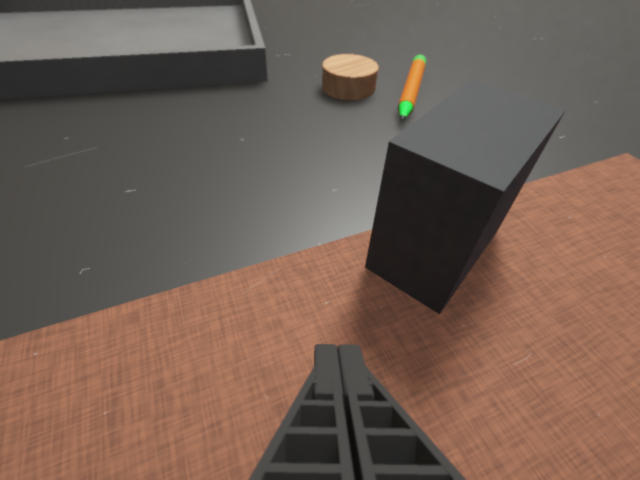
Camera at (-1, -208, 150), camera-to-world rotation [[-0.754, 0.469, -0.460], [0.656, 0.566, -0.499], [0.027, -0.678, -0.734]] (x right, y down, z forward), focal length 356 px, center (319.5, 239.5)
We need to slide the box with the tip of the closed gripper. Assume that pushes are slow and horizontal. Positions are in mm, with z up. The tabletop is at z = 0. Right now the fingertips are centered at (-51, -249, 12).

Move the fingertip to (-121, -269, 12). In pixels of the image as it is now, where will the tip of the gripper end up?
(408, 243)

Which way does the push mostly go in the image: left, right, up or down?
up

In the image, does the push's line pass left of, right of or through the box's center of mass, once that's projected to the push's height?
Left of it

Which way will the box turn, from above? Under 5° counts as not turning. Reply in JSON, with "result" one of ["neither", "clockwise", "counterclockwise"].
{"result": "clockwise"}

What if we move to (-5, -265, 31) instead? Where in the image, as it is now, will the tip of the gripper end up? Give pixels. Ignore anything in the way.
(206, 380)

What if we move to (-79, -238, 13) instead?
(402, 331)

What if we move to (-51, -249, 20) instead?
(338, 347)

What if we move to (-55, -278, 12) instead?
(298, 302)

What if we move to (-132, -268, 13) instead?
(423, 234)
